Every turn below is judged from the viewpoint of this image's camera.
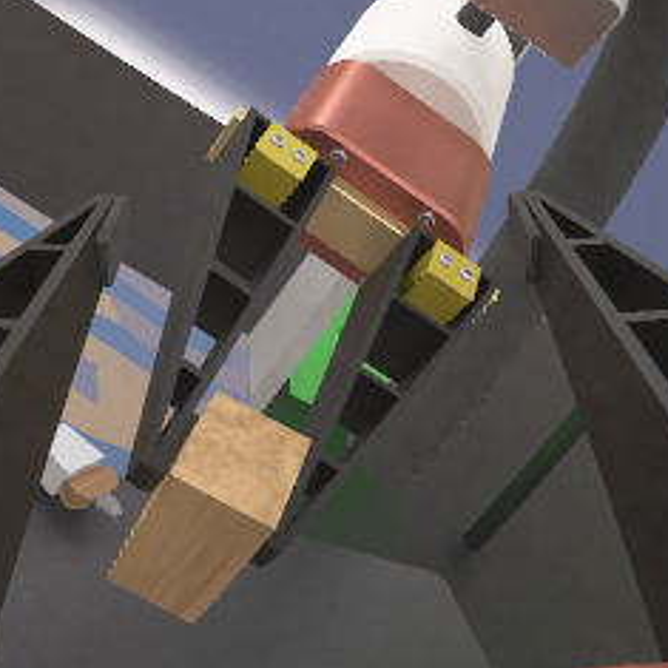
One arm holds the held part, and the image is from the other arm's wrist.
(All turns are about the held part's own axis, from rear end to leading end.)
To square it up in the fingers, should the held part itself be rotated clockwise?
Yes

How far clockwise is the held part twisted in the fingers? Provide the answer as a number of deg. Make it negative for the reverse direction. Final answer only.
-7
